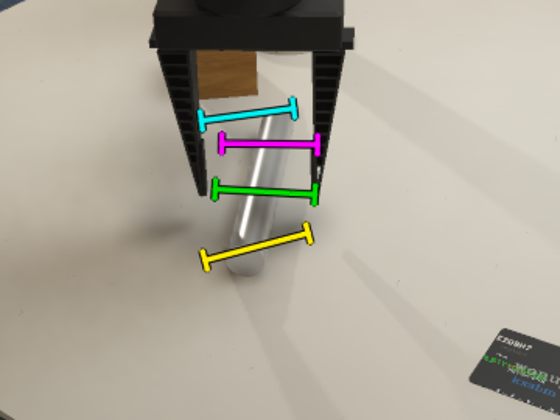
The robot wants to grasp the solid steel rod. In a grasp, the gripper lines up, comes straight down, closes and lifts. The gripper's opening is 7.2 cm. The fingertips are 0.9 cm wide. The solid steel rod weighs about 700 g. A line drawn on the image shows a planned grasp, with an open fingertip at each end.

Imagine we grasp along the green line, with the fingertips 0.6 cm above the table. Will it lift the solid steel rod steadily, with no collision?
Yes.
